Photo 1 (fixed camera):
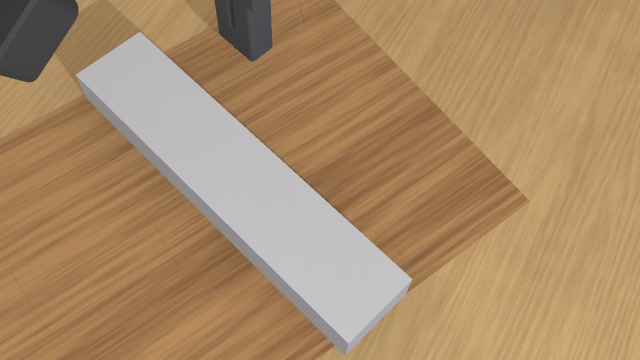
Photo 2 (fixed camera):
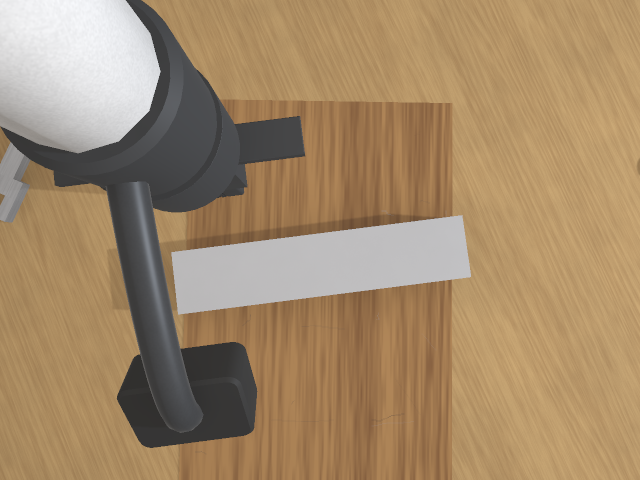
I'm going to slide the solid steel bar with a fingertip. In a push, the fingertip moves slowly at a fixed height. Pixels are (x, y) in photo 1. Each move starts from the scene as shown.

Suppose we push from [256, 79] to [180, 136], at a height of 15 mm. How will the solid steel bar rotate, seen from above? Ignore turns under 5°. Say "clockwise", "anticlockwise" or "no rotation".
anticlockwise

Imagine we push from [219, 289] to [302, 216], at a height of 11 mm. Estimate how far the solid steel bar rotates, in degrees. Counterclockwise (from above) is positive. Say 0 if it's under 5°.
22

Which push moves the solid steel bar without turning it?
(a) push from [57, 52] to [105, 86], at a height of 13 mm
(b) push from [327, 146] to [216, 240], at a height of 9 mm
(a)

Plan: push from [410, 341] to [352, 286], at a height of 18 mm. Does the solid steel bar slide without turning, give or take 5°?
Yes

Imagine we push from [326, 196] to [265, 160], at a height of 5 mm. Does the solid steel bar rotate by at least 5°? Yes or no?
No

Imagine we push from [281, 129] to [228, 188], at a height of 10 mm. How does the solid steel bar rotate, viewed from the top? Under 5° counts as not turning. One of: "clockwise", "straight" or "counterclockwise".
straight

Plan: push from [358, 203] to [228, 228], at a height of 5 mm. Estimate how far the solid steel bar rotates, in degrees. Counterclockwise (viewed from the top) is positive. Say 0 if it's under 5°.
-23

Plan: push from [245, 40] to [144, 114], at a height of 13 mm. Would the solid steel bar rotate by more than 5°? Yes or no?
Yes

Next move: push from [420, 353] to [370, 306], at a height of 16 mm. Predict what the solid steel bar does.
It slides along with almost no turn.

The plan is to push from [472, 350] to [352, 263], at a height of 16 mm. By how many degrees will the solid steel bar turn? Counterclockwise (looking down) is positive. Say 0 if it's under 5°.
0

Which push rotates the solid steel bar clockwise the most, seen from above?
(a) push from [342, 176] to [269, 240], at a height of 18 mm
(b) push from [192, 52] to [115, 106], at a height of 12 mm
(a)
